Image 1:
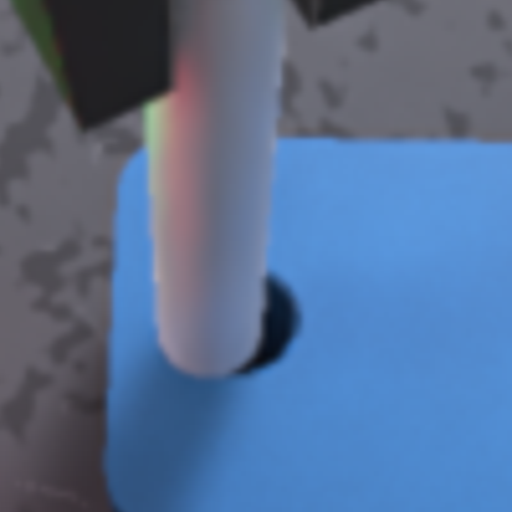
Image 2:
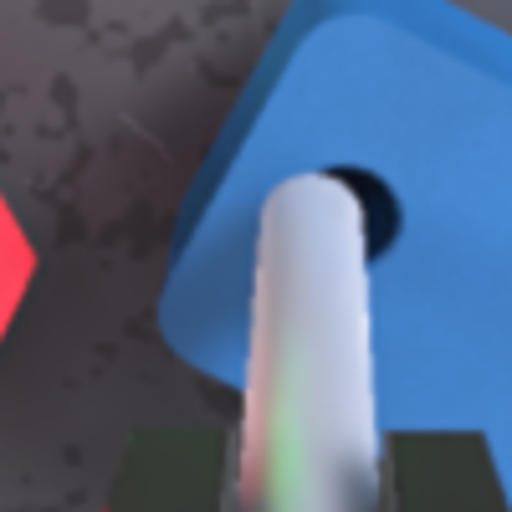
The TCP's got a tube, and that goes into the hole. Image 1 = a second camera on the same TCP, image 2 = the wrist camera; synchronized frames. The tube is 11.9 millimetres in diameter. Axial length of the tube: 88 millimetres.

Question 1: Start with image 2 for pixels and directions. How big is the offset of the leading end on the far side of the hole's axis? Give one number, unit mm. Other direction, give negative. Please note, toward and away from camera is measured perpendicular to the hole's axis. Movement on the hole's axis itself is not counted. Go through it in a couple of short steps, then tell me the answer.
Image 2: leading end at [311, 222], hole at [345, 220]
Image 1: leading end at [209, 328], hole at [240, 319]
Let g be the gap along the axis, d the offset away from image 2's camera, and s the offset to the right in image 2
s ≈ -4.0 mm
In image 2 it looks 0.1 mm out along the axis: 0.33 g + 0.94 d + 0.03 s = 0.1
In image 1 it looks -1.2 mm out along the axis: 0.35 g - 0.8 d + 0.49 s = -1.2
Solving: g = 1.5 mm, d = -0.3 mm
=> -0.3

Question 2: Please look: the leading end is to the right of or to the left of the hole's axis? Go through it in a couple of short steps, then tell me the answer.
Leading end at [311, 222], hole at [345, 220]
Gap along the axis ≈ 1.5 mm
Pushed straight in, it lands at [311, 218]
Its miss has a component of 33.9 px to the left
Scale that way ≈ 8.37 px/mm
Offset = 33.9 / 8.37 = 4.1 mm
=> left
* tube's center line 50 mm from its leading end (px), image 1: [211, 139]
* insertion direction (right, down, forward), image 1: [0.00, 0.44, 0.90]
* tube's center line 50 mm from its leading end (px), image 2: [309, 399]
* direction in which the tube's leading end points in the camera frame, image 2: [0.01, -0.33, 0.94]
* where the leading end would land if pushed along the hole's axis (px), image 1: [209, 332]
